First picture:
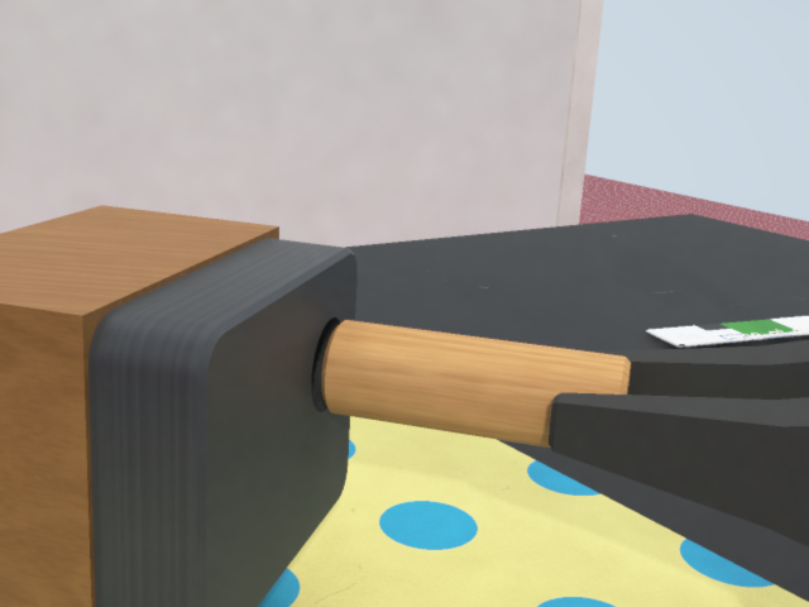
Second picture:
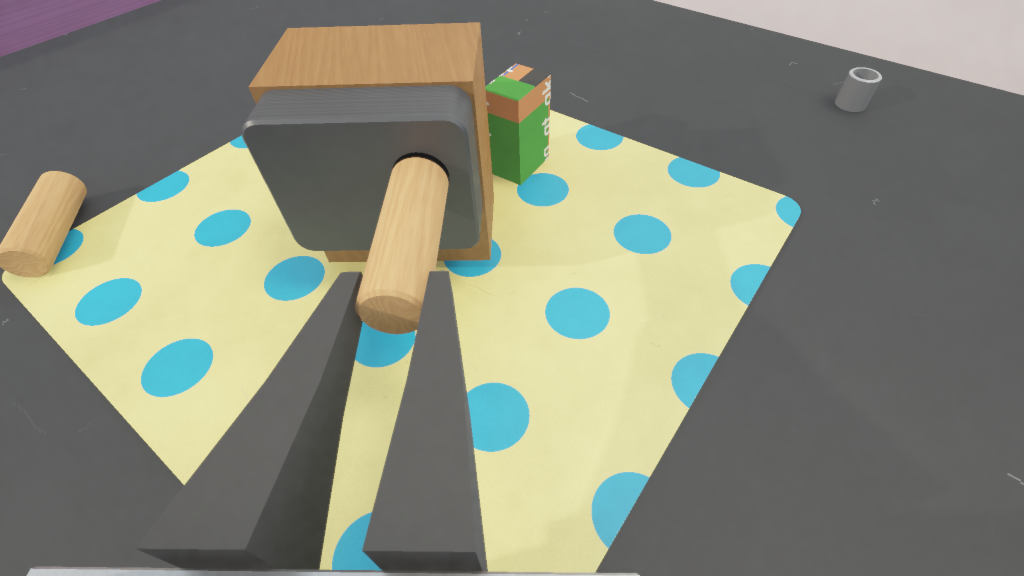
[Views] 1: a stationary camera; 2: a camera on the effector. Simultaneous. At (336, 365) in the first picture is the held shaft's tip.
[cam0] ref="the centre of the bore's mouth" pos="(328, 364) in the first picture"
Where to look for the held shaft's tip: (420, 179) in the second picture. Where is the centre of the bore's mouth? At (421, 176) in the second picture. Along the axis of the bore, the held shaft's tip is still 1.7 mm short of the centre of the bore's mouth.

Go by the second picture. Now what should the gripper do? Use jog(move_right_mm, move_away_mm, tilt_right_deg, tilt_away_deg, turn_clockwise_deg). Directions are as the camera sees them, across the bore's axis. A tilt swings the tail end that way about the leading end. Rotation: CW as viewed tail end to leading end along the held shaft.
jog(0.0, 0.0, 0, 1, 0)

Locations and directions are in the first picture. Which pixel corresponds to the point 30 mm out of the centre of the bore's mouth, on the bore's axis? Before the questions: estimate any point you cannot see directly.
(465, 386)

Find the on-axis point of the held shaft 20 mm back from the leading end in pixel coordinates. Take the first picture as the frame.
(426, 379)

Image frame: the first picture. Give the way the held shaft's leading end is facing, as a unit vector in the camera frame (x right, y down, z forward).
[-0.96, -0.12, 0.25]

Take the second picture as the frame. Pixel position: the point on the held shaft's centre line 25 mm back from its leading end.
(409, 227)

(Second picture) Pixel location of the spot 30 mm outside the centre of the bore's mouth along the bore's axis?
(408, 235)

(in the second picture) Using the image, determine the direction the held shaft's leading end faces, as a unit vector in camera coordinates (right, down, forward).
[0.02, -0.76, 0.65]

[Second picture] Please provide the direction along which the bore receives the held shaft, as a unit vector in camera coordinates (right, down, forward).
[0.01, -0.77, 0.64]

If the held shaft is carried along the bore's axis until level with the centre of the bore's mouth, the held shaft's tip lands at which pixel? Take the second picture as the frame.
(420, 176)

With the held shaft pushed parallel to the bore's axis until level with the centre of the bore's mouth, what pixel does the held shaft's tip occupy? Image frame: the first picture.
(328, 364)
